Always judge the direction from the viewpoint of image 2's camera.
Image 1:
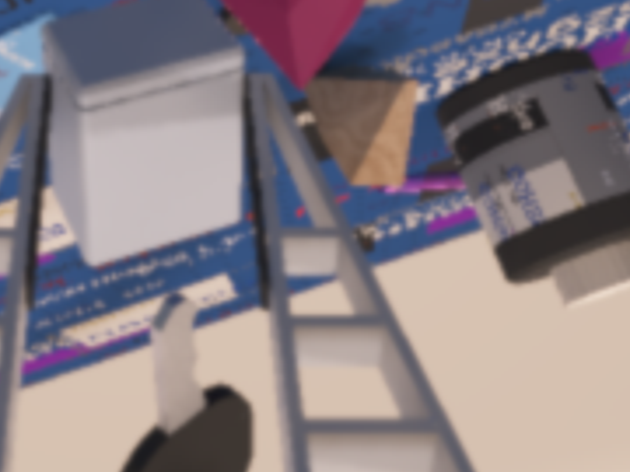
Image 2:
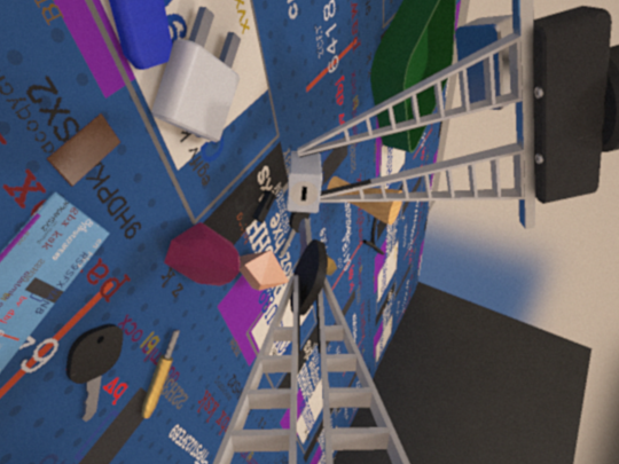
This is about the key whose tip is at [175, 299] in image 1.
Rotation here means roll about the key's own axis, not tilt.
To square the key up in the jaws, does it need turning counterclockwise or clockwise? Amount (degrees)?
25 degrees counterclockwise
